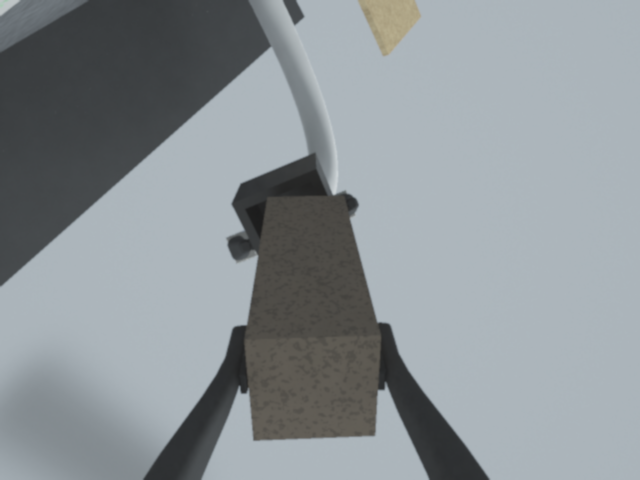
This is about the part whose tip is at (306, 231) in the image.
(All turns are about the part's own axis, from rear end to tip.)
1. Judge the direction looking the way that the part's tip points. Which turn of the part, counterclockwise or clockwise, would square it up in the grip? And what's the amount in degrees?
0 degrees
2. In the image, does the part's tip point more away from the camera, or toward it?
away
